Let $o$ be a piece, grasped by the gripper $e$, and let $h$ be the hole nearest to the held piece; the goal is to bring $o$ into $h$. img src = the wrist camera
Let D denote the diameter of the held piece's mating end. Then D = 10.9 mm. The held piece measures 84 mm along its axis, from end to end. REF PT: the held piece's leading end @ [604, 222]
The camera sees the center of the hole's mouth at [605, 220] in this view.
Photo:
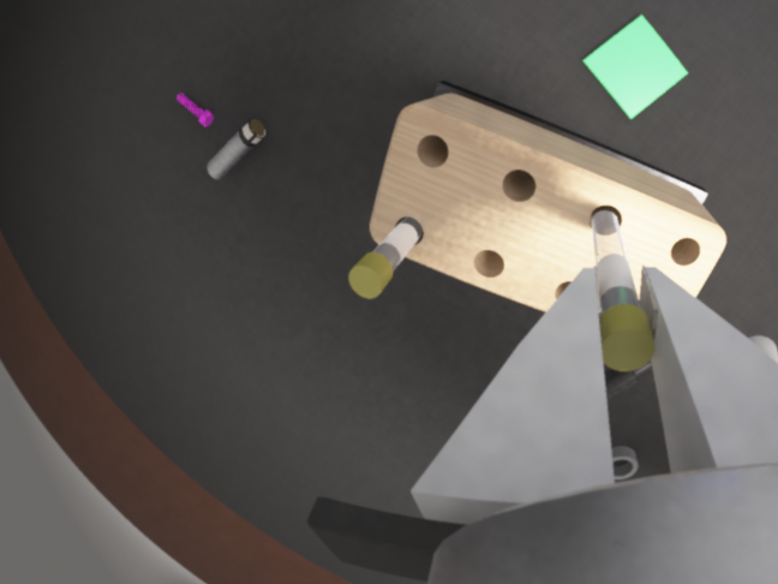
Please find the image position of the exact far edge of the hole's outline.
[608, 235]

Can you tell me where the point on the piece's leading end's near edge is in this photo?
[602, 211]

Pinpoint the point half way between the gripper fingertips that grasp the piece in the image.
[618, 287]

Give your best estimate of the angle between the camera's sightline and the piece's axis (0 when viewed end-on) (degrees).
22

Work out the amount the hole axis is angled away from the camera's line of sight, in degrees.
22

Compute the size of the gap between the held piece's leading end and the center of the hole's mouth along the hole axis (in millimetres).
2

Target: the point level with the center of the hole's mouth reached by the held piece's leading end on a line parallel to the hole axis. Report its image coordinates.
[604, 220]

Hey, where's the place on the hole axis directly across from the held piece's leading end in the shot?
[606, 222]

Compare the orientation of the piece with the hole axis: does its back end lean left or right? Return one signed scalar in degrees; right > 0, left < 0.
0

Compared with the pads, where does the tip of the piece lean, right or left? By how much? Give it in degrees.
0°

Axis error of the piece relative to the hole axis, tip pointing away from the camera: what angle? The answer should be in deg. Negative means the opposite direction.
0
